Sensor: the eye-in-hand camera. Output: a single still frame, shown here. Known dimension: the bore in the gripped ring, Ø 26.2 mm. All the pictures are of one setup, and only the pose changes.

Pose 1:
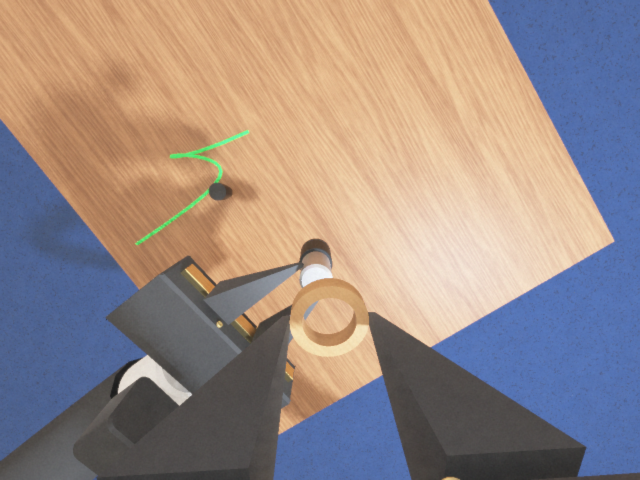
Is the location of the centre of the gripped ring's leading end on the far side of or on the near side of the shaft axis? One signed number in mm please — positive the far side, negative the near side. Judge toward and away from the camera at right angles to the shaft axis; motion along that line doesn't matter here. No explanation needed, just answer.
-9.8

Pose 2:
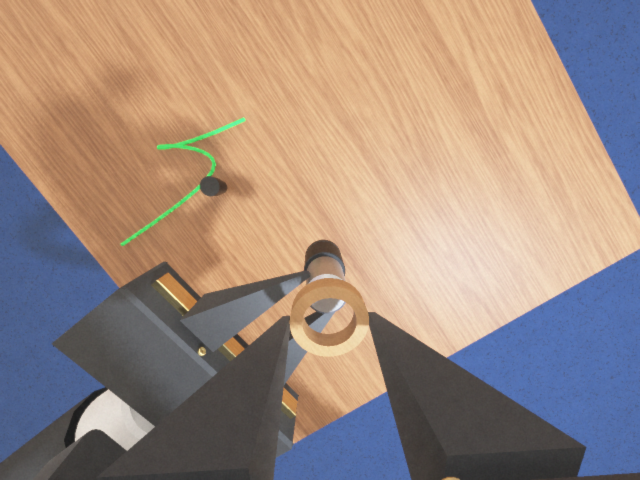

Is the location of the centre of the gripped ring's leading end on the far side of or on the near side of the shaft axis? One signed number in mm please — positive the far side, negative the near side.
0.0

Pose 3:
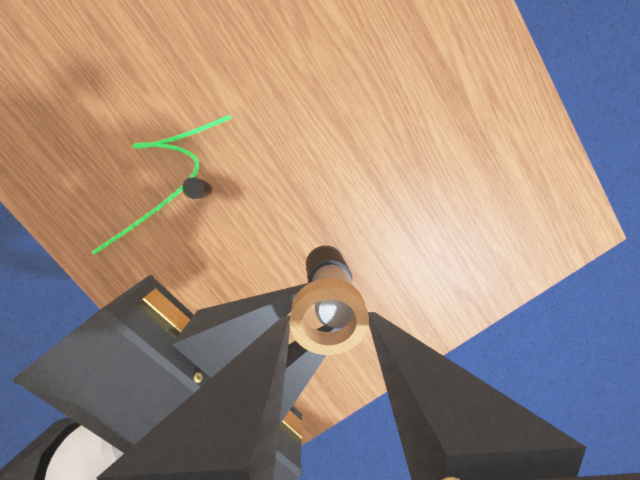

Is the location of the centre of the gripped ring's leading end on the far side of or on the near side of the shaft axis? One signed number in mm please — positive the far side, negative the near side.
-2.7

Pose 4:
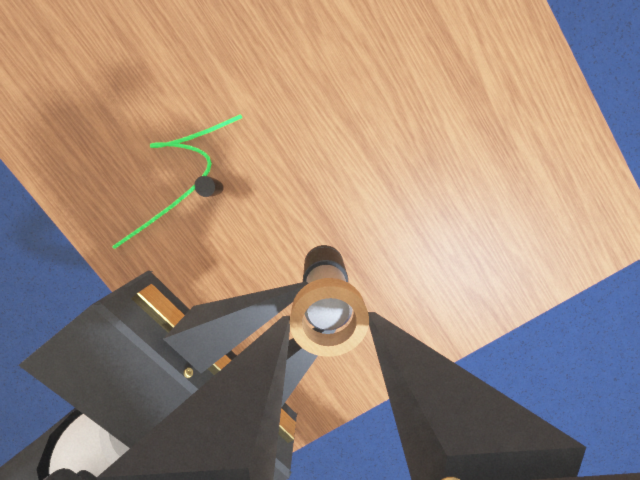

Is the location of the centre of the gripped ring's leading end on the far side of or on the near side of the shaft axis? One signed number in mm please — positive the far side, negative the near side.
0.0

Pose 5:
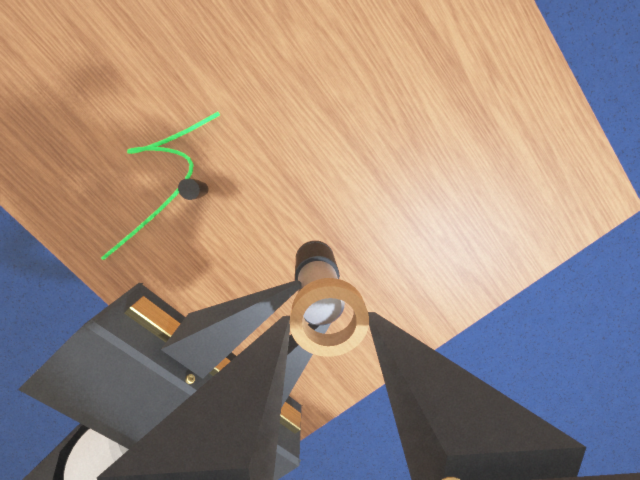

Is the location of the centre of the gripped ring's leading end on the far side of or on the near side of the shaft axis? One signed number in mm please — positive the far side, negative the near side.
0.7
